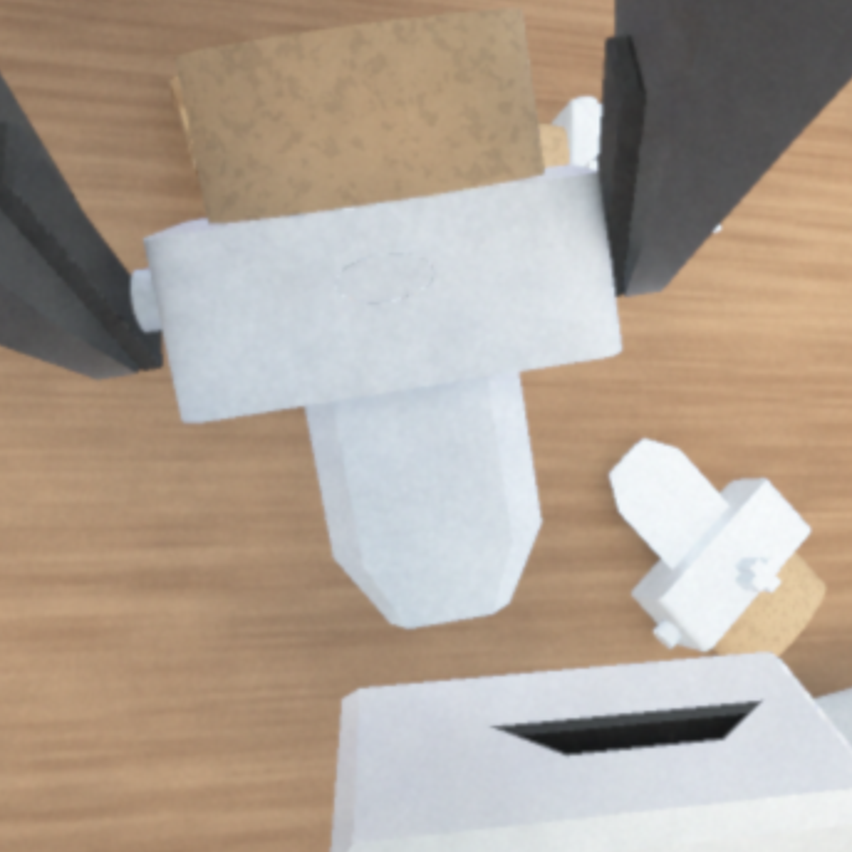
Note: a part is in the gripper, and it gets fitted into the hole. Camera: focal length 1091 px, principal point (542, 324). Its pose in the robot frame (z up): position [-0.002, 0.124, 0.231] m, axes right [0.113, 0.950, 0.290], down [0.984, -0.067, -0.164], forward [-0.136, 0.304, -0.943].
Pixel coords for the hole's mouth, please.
(637, 730)
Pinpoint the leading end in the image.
(450, 617)
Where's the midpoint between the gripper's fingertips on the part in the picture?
(382, 308)
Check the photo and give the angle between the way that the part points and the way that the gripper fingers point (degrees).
54°
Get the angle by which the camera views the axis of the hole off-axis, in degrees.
61°
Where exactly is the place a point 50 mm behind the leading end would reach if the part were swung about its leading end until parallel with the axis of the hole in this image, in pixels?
(429, 63)
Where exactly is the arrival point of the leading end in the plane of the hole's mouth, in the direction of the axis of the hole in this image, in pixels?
(455, 756)
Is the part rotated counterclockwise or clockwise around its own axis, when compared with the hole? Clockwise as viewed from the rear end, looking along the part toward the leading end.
Clockwise
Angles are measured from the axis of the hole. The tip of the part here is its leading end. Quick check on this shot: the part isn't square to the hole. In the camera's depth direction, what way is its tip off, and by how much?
Away from the camera, 3°
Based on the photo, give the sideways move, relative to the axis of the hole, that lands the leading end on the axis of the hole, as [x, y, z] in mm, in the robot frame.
[0.4, 17.9, 1.4]
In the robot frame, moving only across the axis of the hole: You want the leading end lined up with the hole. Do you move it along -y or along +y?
+y
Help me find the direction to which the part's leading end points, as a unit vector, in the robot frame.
[0.95, 0.13, -0.30]
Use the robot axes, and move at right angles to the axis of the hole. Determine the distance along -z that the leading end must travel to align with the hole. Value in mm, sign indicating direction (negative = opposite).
-1
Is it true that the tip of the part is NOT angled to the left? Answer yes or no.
yes
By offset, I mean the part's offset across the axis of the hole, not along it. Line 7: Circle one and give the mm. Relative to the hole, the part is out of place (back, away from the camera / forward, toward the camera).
Forward, toward the camera, 4 mm
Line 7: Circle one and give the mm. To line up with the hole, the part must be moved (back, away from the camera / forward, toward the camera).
Back, away from the camera, 4 mm
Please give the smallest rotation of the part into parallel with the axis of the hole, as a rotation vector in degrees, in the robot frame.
[-2, -1, -7]
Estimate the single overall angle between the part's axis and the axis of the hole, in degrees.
7°
